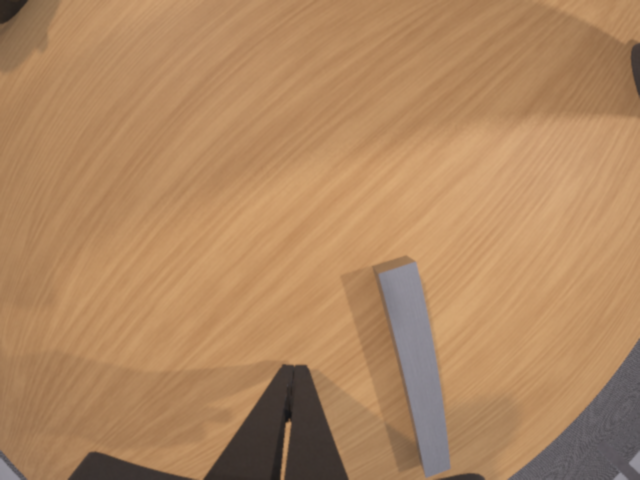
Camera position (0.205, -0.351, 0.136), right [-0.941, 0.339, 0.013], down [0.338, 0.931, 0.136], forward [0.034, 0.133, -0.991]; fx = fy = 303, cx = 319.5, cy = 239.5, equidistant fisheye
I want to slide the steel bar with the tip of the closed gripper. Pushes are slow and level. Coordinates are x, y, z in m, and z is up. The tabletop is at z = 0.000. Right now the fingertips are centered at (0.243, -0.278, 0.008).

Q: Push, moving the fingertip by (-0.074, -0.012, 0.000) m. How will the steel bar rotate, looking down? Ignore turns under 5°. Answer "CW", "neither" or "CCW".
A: CW

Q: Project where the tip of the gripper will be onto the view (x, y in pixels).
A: (434, 298)

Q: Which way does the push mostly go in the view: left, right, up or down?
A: right

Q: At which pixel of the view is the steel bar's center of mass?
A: (422, 390)

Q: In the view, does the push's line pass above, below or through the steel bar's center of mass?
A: Above it

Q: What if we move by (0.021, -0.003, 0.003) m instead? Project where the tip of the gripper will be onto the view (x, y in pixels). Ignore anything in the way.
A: (252, 378)
